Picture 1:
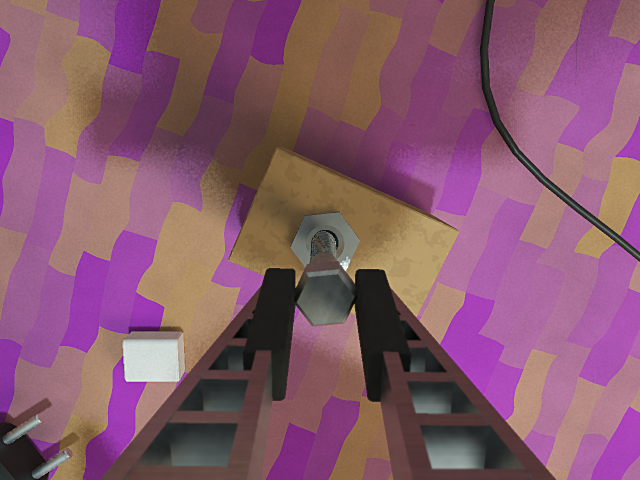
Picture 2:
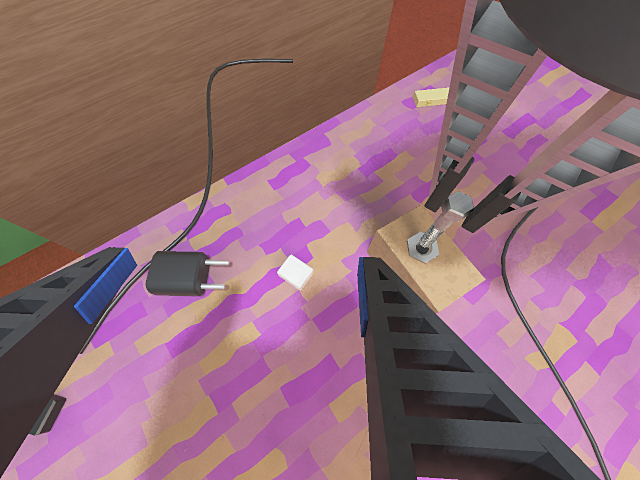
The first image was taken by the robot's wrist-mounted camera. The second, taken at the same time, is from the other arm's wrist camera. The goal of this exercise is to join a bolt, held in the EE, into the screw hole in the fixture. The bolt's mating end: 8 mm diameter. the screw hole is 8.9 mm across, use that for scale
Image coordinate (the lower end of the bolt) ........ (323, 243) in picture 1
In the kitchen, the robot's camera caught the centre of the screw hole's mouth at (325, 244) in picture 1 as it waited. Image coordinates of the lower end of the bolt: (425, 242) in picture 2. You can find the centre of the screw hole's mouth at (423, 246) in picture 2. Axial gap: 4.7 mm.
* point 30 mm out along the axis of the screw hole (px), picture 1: (328, 264)
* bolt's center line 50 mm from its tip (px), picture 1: (325, 293)
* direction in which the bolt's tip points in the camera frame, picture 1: [0.00, -0.22, 0.98]
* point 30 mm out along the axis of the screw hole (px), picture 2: (440, 227)
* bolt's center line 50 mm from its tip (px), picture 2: (457, 206)
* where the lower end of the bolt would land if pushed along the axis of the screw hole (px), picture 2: (422, 244)
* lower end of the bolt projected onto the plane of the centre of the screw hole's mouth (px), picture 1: (322, 240)
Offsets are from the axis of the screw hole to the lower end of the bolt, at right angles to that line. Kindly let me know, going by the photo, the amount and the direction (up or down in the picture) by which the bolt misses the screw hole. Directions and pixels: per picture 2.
Up, 1.5 mm
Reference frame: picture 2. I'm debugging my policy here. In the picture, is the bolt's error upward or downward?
Upward
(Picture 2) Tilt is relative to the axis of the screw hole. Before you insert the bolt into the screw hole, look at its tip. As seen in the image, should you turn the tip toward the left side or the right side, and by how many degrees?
The left side, 2 degrees
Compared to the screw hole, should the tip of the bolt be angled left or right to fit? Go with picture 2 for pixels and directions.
Left.
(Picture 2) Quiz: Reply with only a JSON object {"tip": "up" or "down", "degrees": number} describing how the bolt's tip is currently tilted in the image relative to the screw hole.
{"tip": "up", "degrees": 2}
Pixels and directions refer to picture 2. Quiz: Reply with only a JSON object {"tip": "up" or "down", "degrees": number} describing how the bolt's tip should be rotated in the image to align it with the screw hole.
{"tip": "down", "degrees": 2}
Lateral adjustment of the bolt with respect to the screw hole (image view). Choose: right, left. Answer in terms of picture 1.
Right
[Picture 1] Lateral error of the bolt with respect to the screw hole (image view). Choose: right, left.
Left
